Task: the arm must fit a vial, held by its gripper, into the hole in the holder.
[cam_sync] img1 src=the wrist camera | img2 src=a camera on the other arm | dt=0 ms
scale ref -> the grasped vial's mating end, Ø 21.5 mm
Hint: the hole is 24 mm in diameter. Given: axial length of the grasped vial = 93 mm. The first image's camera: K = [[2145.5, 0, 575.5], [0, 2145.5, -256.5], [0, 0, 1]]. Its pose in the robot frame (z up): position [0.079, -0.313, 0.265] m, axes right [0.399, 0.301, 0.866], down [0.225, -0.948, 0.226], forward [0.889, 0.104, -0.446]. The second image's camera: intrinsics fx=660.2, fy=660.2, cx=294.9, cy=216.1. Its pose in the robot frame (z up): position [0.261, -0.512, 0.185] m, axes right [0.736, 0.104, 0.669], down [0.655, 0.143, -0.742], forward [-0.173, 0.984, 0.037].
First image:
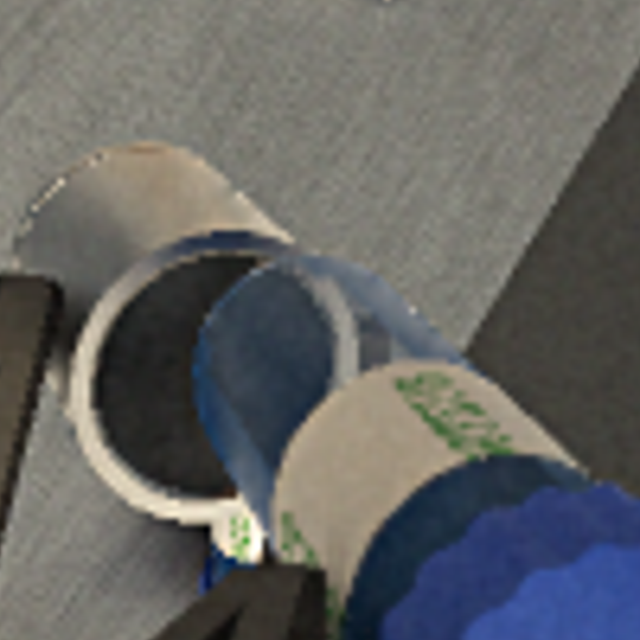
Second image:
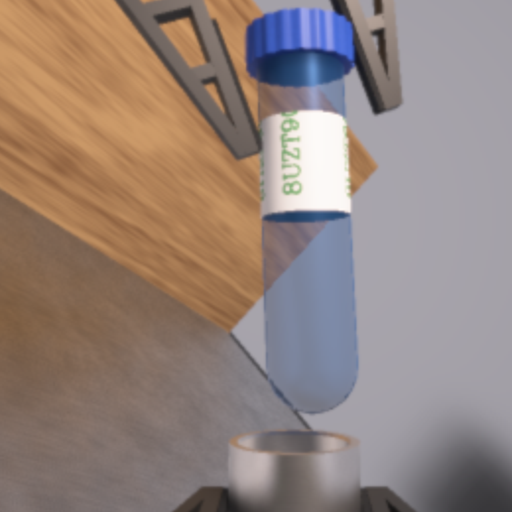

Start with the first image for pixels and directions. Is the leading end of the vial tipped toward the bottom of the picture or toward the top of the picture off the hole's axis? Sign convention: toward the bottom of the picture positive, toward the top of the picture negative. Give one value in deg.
1
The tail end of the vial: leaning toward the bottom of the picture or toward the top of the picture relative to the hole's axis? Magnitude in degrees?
Up, 1 deg
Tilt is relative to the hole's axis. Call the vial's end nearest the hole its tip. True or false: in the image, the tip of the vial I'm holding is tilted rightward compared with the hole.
True
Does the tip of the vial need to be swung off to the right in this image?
No.
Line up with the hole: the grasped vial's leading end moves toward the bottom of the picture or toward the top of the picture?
Down
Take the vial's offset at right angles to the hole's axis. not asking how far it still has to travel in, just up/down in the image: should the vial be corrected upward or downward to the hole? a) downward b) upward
a
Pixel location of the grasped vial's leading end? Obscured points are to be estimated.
(285, 341)
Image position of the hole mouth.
(218, 375)
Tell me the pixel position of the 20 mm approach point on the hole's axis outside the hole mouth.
(266, 439)
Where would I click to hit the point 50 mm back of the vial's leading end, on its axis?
(423, 517)
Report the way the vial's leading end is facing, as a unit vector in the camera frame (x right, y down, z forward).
[-0.34, -0.01, 0.94]
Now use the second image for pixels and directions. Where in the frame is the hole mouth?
(294, 440)
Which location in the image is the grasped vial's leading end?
(314, 412)
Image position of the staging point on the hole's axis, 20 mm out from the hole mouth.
(295, 348)
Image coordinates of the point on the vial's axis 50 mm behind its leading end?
(305, 199)
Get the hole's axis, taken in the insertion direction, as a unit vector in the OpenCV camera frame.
[0.00, 0.99, -0.14]
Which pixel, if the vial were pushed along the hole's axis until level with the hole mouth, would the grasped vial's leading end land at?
(314, 436)
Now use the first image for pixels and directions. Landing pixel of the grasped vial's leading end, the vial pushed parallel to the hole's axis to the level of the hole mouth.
(272, 326)
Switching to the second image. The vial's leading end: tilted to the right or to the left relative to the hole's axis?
Right
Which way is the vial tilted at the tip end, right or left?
Right
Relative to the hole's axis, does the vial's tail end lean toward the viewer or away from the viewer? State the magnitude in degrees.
0 deg
